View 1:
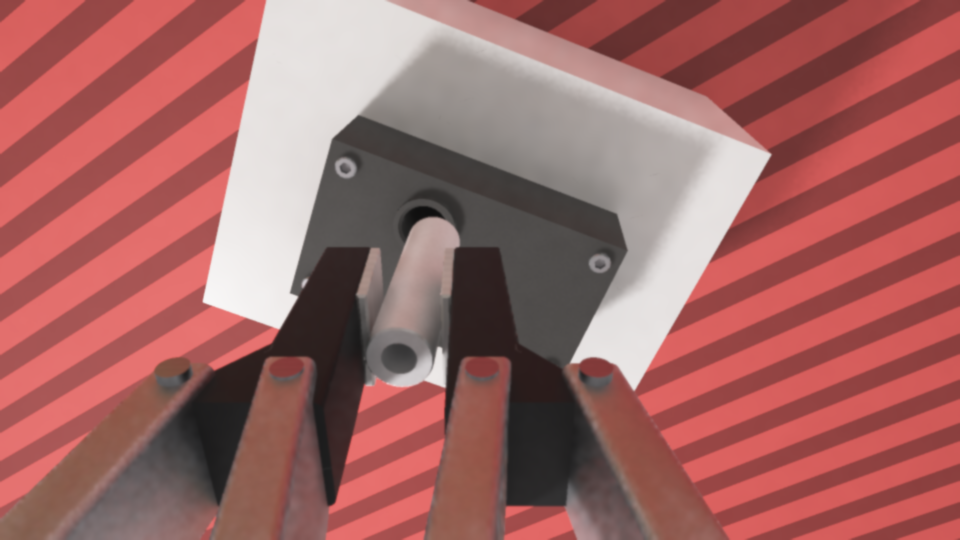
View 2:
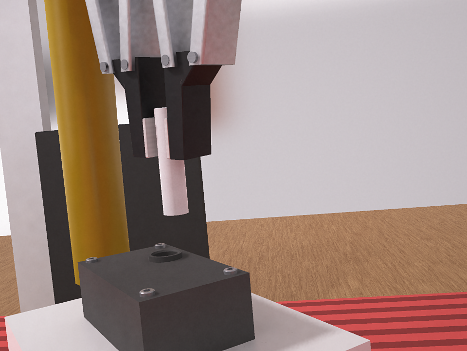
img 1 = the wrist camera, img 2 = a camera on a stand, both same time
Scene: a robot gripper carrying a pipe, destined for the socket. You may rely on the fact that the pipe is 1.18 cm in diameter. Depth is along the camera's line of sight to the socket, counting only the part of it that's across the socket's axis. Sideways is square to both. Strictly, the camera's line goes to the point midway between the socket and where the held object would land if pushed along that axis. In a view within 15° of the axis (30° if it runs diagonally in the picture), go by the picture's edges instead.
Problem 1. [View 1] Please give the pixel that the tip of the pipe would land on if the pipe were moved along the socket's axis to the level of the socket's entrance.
(444, 213)
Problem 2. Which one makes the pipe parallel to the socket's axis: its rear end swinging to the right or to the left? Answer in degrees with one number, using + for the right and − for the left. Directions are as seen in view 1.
-1
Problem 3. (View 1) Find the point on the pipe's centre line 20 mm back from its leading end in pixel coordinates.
(422, 279)
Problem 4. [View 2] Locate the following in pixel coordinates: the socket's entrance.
(165, 252)
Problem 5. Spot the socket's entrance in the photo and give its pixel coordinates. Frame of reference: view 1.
(424, 228)
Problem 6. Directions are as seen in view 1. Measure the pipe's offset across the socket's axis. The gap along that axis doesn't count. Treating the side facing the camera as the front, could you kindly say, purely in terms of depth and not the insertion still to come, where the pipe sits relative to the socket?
In front of it
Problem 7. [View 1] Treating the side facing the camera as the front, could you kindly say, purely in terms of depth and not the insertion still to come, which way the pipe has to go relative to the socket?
Toward the back
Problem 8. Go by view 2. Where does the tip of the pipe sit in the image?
(176, 213)
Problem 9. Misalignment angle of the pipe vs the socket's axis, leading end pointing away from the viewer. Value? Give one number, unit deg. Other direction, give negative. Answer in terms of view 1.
0
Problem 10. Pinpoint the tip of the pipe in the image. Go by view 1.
(434, 241)
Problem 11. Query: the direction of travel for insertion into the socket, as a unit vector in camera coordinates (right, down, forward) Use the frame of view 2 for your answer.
[0.09, 0.99, 0.08]
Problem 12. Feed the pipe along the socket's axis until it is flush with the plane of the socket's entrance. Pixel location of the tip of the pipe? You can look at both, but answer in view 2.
(179, 251)
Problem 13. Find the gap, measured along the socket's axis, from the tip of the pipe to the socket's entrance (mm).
18.5 mm
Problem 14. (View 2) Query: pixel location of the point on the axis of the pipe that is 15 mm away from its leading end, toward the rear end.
(173, 181)
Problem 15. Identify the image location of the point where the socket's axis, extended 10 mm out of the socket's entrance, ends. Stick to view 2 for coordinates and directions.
(163, 232)
